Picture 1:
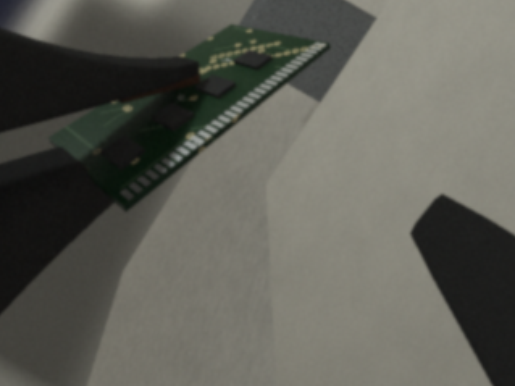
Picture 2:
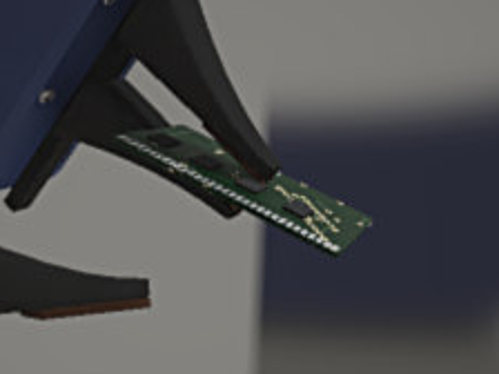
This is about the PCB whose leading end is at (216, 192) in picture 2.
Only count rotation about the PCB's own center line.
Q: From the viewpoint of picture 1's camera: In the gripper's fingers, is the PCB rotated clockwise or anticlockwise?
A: anticlockwise
